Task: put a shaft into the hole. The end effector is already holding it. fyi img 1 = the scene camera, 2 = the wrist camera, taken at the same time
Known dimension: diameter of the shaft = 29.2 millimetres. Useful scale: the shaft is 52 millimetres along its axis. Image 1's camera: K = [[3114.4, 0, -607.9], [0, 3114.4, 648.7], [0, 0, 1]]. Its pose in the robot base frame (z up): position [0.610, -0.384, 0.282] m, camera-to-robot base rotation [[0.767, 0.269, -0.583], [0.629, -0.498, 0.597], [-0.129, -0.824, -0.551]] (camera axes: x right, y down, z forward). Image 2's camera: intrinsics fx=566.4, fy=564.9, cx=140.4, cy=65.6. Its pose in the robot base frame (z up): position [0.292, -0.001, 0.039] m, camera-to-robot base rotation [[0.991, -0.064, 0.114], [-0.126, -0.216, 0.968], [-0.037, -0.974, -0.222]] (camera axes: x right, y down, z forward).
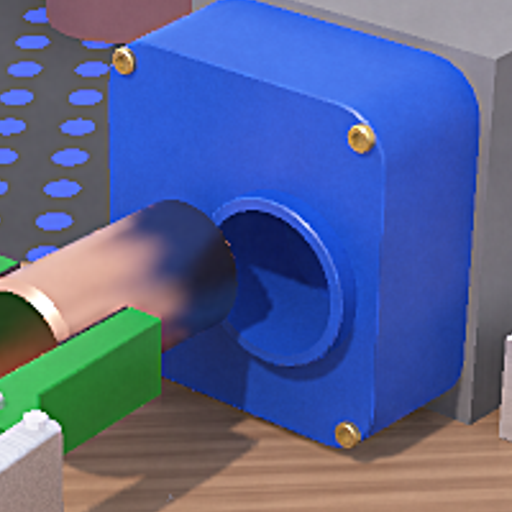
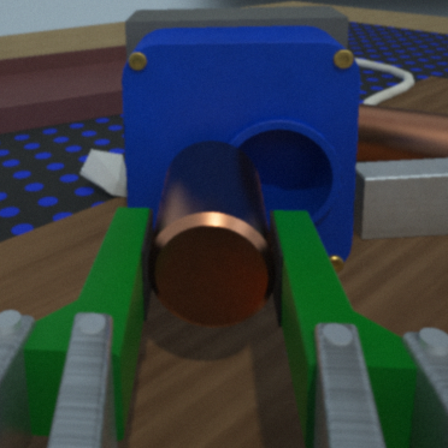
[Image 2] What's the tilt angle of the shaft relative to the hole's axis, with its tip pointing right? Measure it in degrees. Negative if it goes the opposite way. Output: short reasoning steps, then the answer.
Tip at (212, 182)
50 mm back along its center line: (210, 272)
If it were straight, that would be at (212, 275)
The difference has a component of 1.6 px left
At about 4.39 px/mm, that's 1.6 / 4.39 = 0.4 mm
Its back end leans asin(0.4 / 50) = 0° that way
Answer: 0
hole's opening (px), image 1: (268, 283)
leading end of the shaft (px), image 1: (190, 261)
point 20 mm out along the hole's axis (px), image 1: (202, 319)
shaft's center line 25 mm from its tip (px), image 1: (108, 302)
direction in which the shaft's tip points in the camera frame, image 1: [0.80, -0.40, 0.44]
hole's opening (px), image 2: (278, 178)
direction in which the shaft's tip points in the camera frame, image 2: [0.13, -0.21, 0.97]
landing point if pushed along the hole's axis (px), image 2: (212, 182)
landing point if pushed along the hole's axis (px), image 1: (191, 260)
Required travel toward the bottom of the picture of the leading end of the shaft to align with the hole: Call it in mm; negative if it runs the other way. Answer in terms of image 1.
+11.8
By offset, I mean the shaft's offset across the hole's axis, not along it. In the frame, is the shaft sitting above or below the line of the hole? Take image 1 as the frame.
Above
